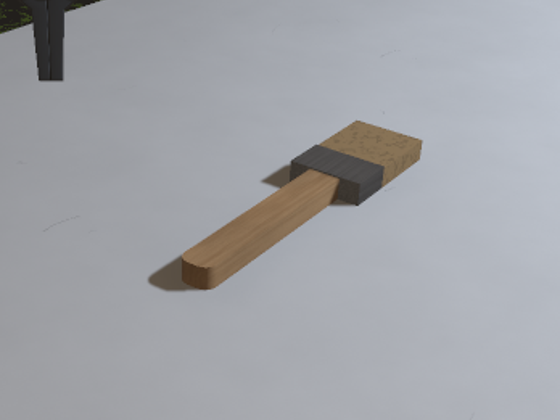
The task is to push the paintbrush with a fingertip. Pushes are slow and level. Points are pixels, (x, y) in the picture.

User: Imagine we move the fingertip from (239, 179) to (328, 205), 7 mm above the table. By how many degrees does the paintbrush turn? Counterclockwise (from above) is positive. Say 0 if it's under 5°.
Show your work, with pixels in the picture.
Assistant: In the picture, it goes mostly right.
The center of mass is at (319, 186).
The push's line passes below the center of mass.
Pushing right, below the center of mass, turns it counterclockwise.
Answer: 22
